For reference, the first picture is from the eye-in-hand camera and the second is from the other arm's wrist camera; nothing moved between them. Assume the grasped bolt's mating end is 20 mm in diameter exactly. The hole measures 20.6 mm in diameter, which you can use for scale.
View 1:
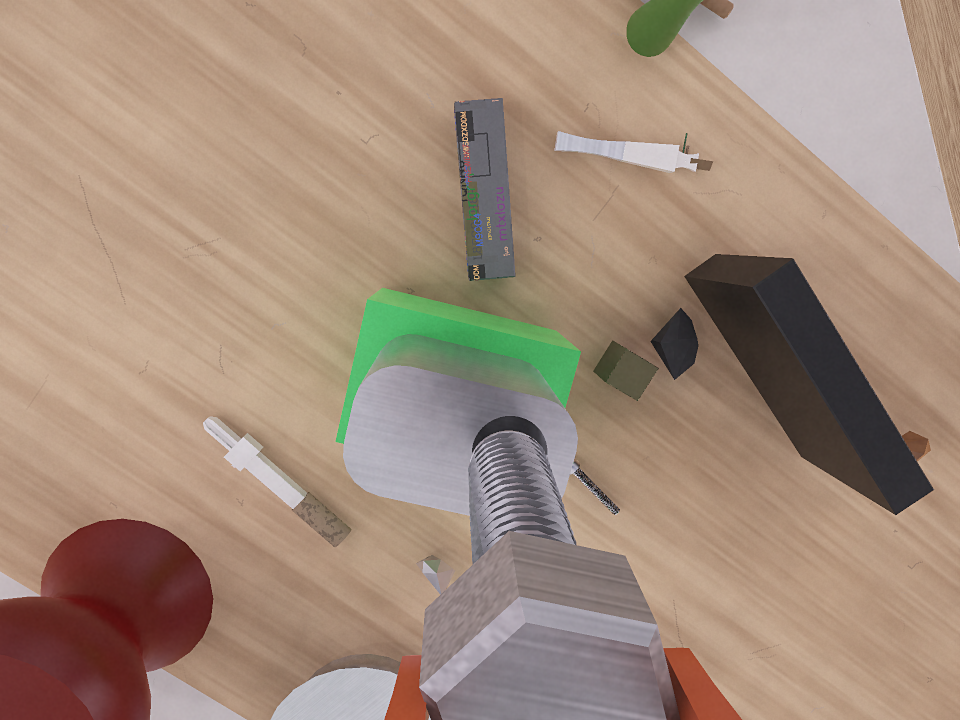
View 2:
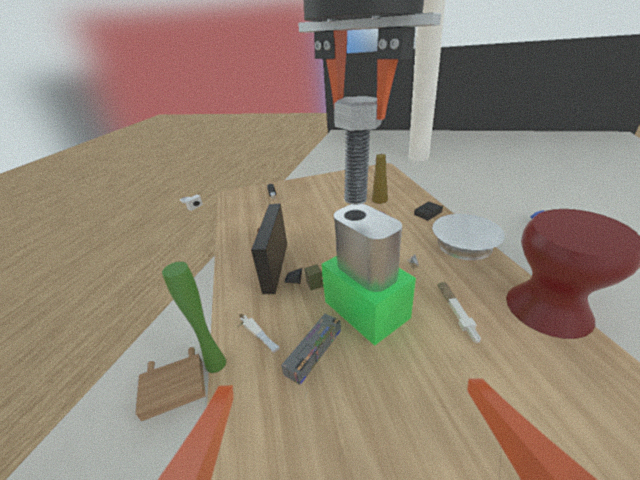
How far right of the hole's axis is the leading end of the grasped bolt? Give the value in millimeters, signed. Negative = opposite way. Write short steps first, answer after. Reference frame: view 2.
Tip at (355, 200), hole at (355, 215)
Gap along the axis ≈ 16.3 mm
Pushed straight in, it lands at (355, 216)
Its miss has a component of 0.6 px right
Scale that way ≈ 1.12 px/mm
Offset = 0.6 / 1.12 = 0.5 mm
Final answer: 0.5
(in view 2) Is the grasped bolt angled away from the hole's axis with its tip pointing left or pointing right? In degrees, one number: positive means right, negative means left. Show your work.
Tip at (355, 200)
50 mm back along its center line: (357, 141)
If it were straight, that would be at (354, 142)
The difference has a component of 3.3 px right
At about 1.29 px/mm, that's 3.3 / 1.29 = 2.6 mm
Its tail end leans asin(2.6 / 50) = 3° that way, so its tip points left
Final answer: -3
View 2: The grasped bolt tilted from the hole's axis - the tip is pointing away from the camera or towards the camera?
towards
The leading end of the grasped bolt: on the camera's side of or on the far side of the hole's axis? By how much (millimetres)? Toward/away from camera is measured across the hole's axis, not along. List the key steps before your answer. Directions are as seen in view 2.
View 2: tip at (355, 200), hole at (355, 215)
View 1: tip at (508, 466), hole at (509, 452)
Let g be the gap along the axis, d the offset away from view 2's camera, and s the offset to the right in view 2
s ≈ 0.5 mm
In view 2 it looks 12.7 mm out along the axis: 0.86 g + 0.5 d = 12.7
In view 1 it looks 3.1 mm out along the axis: 0.33 g + 0.9 d + 0.29 s = 3.1
Solving: g = 16.3 mm, d = -2.7 mm
Final answer: 2.7 mm to the camera's side
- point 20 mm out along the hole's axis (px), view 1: (517, 479)
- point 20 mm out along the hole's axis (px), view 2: (354, 195)
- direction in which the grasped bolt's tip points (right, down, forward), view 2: [0.03, 0.85, 0.52]
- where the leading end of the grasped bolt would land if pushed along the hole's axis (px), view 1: (502, 445)
